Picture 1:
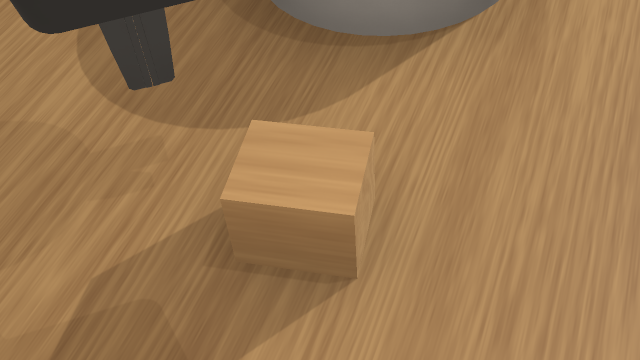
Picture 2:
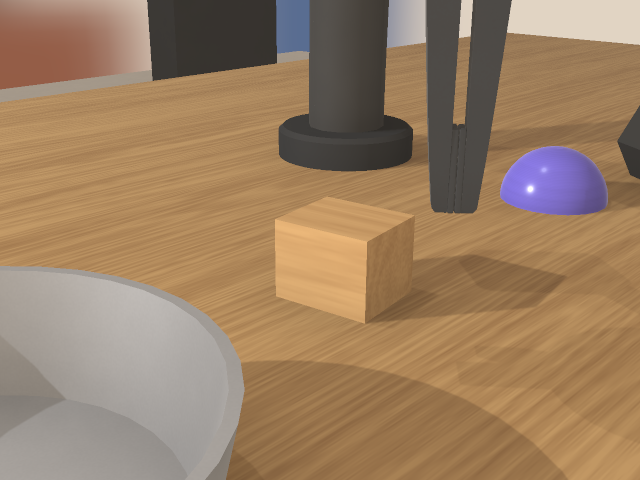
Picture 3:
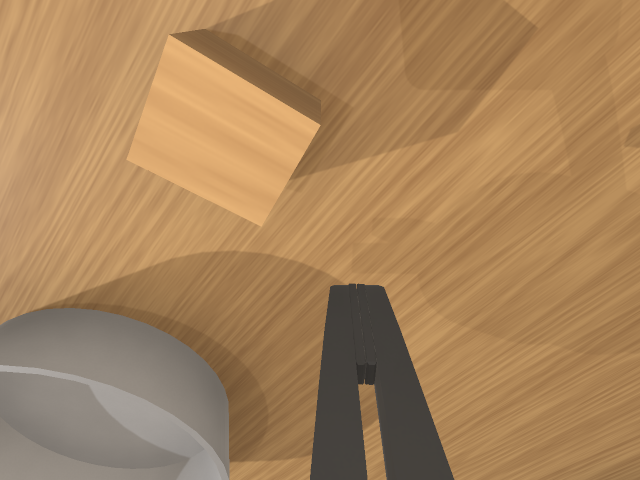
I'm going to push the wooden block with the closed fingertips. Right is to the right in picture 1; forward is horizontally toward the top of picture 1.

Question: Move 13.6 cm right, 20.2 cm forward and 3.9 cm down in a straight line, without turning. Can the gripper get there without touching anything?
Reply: No.
